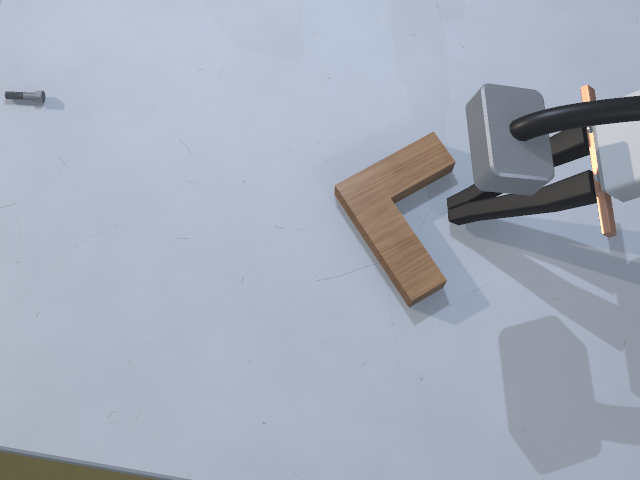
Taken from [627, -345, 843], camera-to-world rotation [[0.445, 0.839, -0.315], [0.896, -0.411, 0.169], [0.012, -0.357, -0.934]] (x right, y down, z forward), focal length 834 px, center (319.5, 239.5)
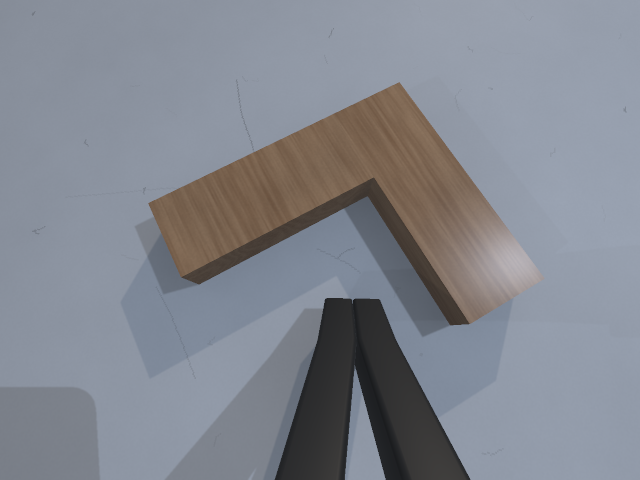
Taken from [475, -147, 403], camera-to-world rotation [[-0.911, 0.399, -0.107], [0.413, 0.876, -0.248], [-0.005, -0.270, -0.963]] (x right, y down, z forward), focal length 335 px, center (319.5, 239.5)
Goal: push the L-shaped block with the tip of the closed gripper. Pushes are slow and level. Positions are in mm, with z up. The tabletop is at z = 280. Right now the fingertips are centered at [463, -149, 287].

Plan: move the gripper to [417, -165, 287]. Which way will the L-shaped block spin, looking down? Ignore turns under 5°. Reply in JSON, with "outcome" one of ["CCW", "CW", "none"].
{"outcome": "CCW"}
